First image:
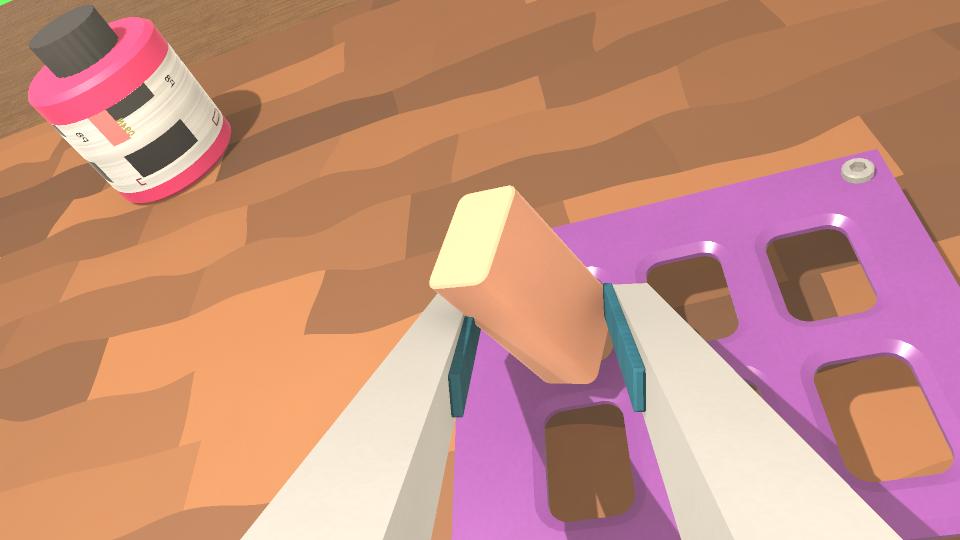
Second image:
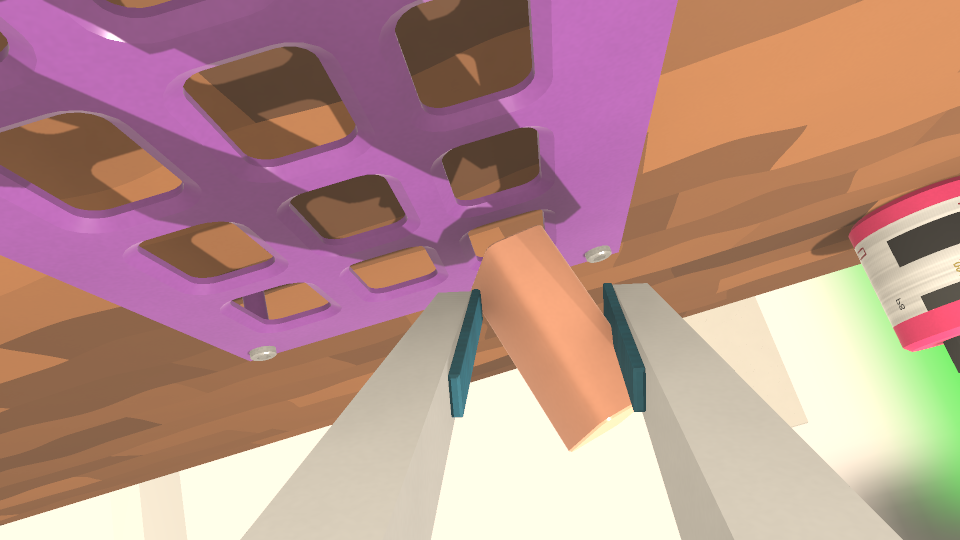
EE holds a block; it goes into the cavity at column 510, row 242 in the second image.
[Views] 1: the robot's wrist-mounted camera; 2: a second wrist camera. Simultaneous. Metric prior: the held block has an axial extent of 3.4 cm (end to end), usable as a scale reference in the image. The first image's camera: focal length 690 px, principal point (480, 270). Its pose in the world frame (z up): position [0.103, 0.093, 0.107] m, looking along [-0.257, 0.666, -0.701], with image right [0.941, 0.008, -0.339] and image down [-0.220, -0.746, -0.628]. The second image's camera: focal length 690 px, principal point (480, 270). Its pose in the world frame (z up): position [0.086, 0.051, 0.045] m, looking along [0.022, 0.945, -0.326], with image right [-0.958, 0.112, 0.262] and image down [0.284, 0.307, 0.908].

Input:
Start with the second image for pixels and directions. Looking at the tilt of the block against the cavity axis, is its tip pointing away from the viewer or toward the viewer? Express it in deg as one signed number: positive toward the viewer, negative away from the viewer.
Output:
-1

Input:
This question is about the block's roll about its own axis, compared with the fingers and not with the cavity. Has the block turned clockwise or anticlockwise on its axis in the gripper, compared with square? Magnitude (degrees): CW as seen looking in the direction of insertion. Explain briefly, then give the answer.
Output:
Across its tip, its midline runs from (476, 271) to (530, 247)
Square in the fingers, that would run from (475, 276) to (531, 243)
So it's rolled about 19° clockwise
Final answer: 19 degrees clockwise

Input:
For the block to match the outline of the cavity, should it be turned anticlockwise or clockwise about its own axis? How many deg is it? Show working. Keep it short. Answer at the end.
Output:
Across its tip, its midline runs from (476, 271) to (530, 247)
Matched to the cavity, that would run from (476, 276) to (531, 242)
So it's rolled about 21° clockwise
Final answer: 21 degrees anticlockwise

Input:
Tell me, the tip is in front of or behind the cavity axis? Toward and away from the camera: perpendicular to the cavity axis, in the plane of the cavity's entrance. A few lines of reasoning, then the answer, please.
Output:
The second image: tip at (503, 259), cavity at (510, 242)
The first image: tip at (579, 338), cavity at (571, 318)
Let g be the gap along the axis, d the offset away from the second image's camera, and s the offset to the right in the second image
s ≈ -2.1 mm
In the second image it looks 2.6 mm out along the axis: 0.94 g + 0.35 d = 2.6
In the first image it looks -4.1 mm out along the axis: 0.62 g + 0.76 d + 0.16 s = -4.1
Solving: g = 6.6 mm, d = -10.4 mm
Final answer: in front

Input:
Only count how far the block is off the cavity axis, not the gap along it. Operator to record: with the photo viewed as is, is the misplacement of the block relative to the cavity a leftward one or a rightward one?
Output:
Leftward

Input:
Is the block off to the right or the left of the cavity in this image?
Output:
The left

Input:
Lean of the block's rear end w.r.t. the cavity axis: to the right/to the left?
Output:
right

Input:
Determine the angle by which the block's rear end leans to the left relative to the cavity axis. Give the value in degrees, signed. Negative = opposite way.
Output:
-15
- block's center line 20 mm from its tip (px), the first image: (520, 283)
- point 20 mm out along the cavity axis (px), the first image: (543, 254)
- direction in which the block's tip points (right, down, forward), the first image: [0.58, 0.53, 0.62]
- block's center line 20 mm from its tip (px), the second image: (564, 351)
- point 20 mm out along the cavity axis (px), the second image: (539, 337)
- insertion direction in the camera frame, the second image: [-0.26, -0.91, 0.33]
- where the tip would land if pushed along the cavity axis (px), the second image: (494, 227)
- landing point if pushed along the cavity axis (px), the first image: (587, 358)
